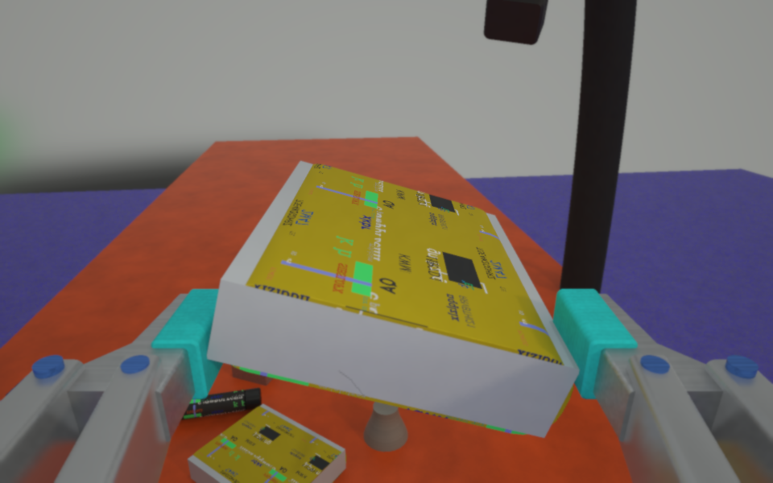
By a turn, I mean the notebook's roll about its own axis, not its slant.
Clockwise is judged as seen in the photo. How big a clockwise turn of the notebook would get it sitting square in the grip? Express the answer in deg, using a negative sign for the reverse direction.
-16

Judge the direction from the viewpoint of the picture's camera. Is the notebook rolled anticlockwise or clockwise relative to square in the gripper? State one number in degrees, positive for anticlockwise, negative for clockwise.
-16

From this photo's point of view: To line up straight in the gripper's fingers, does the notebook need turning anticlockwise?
yes

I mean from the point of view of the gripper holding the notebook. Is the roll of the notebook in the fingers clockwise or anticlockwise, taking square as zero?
clockwise
